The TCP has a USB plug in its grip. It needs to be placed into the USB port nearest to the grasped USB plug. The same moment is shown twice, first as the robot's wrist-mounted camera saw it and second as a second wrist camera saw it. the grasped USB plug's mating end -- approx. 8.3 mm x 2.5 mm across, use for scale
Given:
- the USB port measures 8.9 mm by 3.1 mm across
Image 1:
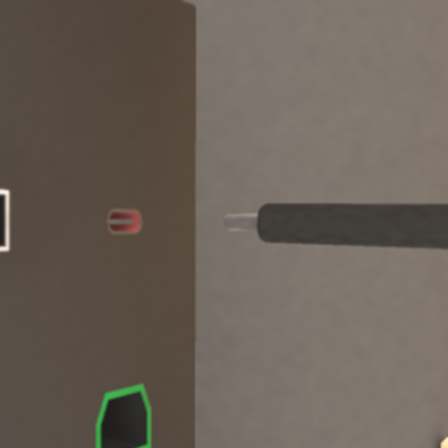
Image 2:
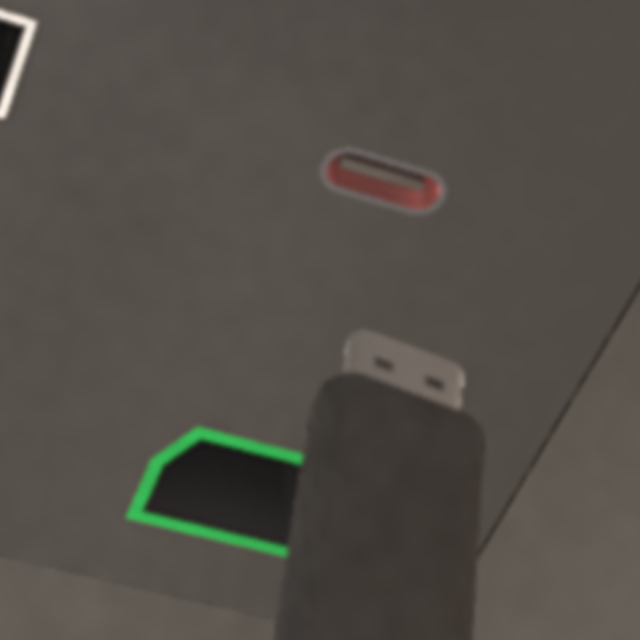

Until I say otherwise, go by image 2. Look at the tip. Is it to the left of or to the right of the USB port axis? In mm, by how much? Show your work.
Tip at [405, 357], USB port at [383, 181]
Gap along the axis ≈ 20.9 mm
Pushed straight in, it lands at [381, 181]
Its miss has a component of 1.5 px left
Scale that way ≈ 13.44 px/mm
Offset = 1.5 / 13.44 = 0.1 mm
Answer: left, 0.1 mm

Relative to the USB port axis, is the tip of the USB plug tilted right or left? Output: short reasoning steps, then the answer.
Tip at [405, 357]
20 mm back along its center line: [383, 552]
If it were straight, that would be at [432, 563]
The difference has a component of 46.9 px left
At about 16.41 px/mm, that's 46.9 / 16.41 = 2.9 mm
Its tail end leans asin(2.9 / 20) = 8° that way, so its tip points right
Answer: right

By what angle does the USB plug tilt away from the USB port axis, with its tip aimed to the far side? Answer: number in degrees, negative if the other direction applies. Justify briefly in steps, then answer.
Tip at [405, 357]
20 mm back along its center line: [383, 552]
If it were straight, that would be at [432, 563]
The difference has a component of 14.2 px to the near side
At about 11.73 px/mm, that's 14.2 / 11.73 = 1.2 mm
Its tail end leans asin(1.2 / 20) = 3° that way, so its tip points to the far side
Answer: +3

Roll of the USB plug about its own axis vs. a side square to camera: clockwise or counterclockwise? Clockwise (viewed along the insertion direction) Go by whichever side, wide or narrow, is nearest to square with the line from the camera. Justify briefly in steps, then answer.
Across its tip, its midline runs from [349, 336] to [460, 378]
Square to the camera, that would run from [345, 351] to [465, 364]
So it's rolled about 18° clockwise
Answer: clockwise

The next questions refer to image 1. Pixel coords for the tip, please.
[239, 222]

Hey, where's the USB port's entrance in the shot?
[124, 221]

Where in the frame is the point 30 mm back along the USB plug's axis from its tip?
[428, 225]

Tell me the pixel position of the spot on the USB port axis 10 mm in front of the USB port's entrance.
[177, 221]

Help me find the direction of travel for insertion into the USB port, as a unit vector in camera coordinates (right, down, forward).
[-0.85, 0.00, 0.53]

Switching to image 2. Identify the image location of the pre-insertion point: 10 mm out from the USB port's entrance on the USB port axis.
[393, 261]

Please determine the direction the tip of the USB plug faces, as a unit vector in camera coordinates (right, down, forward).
[0.08, -0.67, 0.74]

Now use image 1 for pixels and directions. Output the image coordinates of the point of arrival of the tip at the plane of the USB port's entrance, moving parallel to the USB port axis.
[124, 222]
